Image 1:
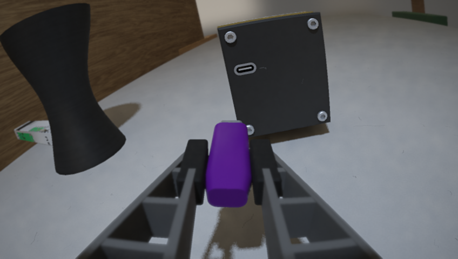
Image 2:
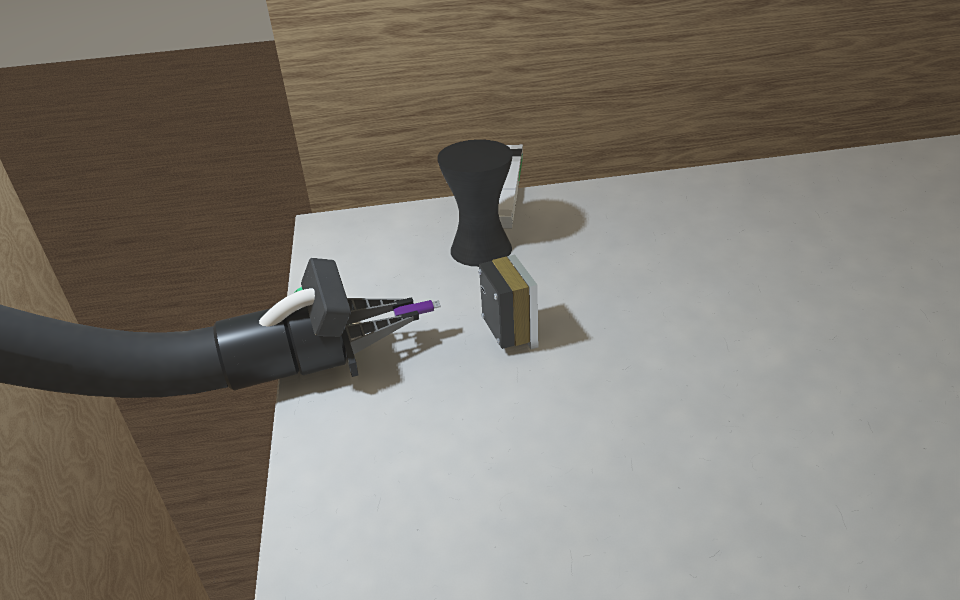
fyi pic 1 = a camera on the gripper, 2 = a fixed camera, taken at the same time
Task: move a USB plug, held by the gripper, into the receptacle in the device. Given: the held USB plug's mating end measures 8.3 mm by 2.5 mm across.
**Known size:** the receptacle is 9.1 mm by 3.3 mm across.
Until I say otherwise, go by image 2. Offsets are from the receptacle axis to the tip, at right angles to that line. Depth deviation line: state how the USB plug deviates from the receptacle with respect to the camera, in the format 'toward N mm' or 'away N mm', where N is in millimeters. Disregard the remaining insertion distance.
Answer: away 14.2 mm

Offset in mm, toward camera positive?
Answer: -14.2 mm

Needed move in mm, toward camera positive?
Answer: 14.2 mm

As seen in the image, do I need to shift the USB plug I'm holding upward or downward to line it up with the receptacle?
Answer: upward

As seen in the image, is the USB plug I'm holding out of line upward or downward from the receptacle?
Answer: downward

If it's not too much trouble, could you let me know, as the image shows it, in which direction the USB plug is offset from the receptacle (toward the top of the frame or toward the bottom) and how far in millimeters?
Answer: Toward the bottom of the frame, 2.9 mm
